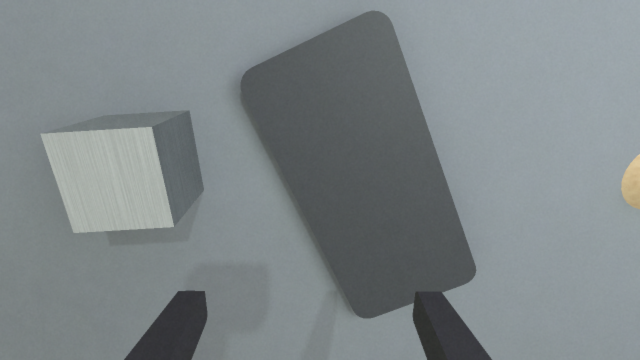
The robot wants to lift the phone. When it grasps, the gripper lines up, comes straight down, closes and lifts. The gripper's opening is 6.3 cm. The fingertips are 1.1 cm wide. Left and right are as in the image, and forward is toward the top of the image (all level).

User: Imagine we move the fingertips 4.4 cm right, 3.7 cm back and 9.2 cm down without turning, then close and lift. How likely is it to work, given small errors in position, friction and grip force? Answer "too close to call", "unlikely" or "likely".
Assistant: unlikely

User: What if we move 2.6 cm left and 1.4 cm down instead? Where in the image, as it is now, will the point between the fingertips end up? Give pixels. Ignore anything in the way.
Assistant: [234, 277]
